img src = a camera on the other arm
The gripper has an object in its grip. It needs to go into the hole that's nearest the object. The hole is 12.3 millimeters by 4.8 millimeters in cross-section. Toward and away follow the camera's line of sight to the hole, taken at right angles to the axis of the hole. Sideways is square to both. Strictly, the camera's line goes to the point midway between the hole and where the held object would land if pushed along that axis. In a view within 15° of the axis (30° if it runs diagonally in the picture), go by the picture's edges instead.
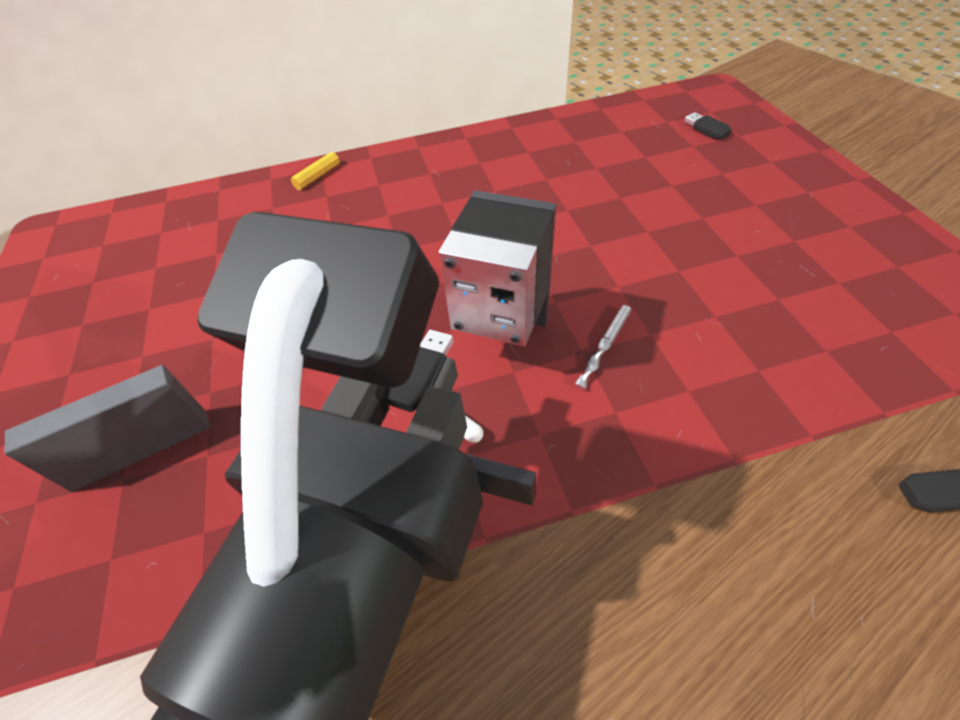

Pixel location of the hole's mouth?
x=464, y=286
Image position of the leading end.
x=441, y=335
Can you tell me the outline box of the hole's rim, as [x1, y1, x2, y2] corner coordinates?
[452, 280, 476, 292]
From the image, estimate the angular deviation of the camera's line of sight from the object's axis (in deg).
57°
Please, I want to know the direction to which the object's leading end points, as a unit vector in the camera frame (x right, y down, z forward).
[0.39, -0.75, 0.54]
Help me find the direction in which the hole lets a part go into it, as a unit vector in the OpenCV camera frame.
[0.34, -0.76, 0.55]
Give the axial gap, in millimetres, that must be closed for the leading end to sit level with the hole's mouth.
34.7 mm
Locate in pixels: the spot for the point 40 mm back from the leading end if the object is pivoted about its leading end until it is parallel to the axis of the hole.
x=405, y=404
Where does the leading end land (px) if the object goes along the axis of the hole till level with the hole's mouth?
x=467, y=285
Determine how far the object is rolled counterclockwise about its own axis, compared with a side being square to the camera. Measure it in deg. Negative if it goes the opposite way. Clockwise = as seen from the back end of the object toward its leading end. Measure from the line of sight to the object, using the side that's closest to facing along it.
28
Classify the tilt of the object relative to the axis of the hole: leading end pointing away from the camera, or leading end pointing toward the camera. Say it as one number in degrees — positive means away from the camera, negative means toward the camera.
-1
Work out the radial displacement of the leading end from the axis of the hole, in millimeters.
1.9 mm
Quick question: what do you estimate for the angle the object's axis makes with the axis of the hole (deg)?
3°
